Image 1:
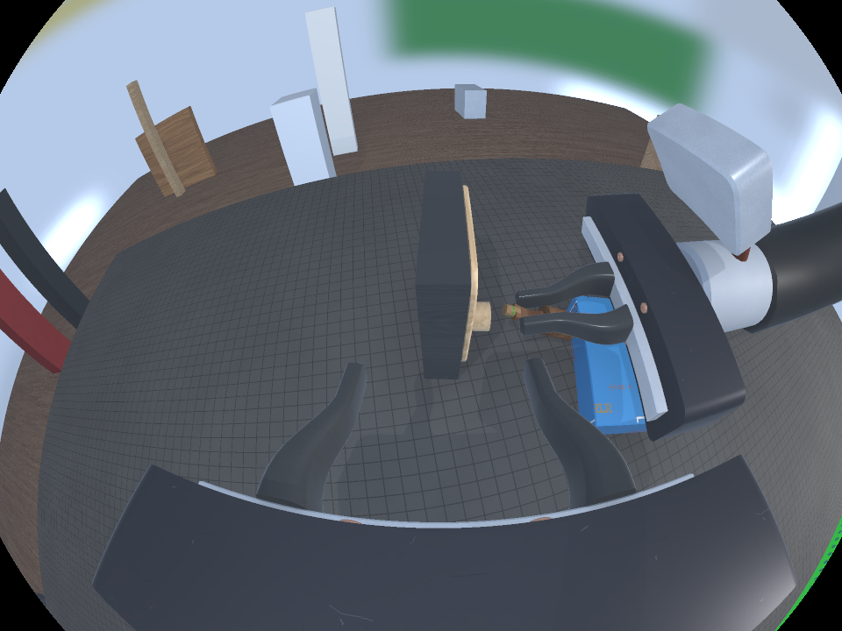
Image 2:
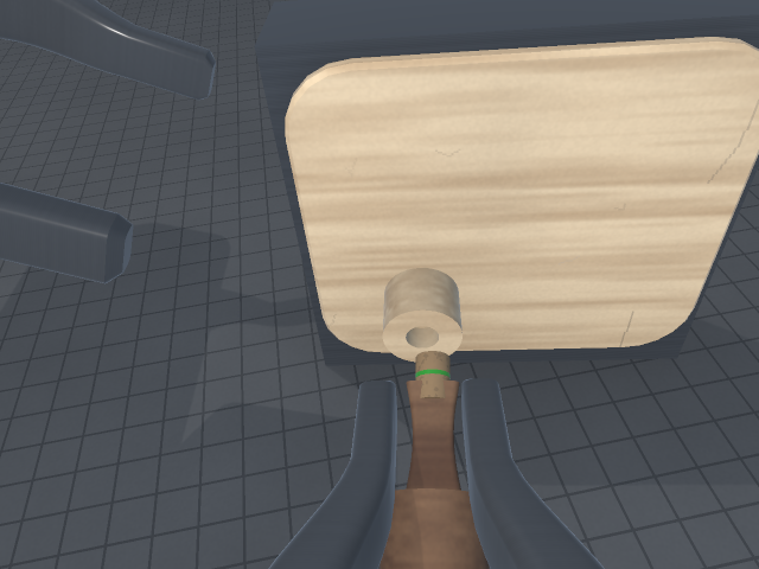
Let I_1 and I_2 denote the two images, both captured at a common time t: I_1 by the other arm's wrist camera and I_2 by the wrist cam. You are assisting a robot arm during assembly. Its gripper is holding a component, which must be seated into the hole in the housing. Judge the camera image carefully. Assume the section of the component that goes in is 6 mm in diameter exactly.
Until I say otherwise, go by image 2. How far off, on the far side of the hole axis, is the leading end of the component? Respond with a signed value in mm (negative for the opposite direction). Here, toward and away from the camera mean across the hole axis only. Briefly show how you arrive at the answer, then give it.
Image 2: tip at x=432, y=356, hole at x=422, y=337
Image 1: tip at x=504, y=309, hole at x=488, y=316
Let g be the gap along the axis, d the offset away from image 2's camera, and s the offset to the right in image 2
s ≈ 1.8 mm
In image 2 it looks 3.4 mm out along the axis: 0.76 g + 0.65 d - 0.01 s = 3.4
In image 1 it looks 8.3 mm out along the axis: 0.99 g - 0.13 d - 0.09 s = 8.3
Solving: g = 8.0 mm, d = -4.1 mm
Answer: -4.1

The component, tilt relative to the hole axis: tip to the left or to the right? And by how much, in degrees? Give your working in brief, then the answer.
Tip at x=432, y=356
30 mm back along its center line: x=433, y=540
If it were straight, that would be at x=438, y=523
The difference has a component of 5.1 px to the left
At about 6.83 px/mm, that's 5.1 / 6.83 = 0.7 mm
Its back end leans asin(0.7 / 30) = 1° that way, so its tip points to the right
Answer: 1° right

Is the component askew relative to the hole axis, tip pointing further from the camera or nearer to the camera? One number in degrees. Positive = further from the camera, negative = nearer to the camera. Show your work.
If it were straight, the component would be seen about 51° from end-on
It's seen about 69° from end-on
Its back end leans 69 - 51 = 18° further from the camera, so its tip points nearer to the camera
Answer: -18

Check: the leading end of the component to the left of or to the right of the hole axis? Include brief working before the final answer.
Tip at x=432, y=356, hole at x=422, y=337
Gap along the axis ≈ 8.0 mm
Pushed straight in, it lands at x=431, y=322
Its miss has a component of 9.4 px to the right
Scale that way ≈ 5.32 px/mm
Offset = 9.4 / 5.32 = 1.8 mm
Answer: Right
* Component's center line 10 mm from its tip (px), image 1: x=521, y=313
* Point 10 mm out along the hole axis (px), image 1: x=507, y=316
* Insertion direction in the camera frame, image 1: [-1.00, -0.02, 0.07]
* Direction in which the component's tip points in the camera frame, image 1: [-0.96, -0.22, -0.17]
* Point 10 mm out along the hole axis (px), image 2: x=423, y=379
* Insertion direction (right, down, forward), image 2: [0.03, -0.70, 0.72]
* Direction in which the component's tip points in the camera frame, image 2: [0.03, -0.89, 0.46]
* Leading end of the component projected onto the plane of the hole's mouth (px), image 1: x=489, y=309
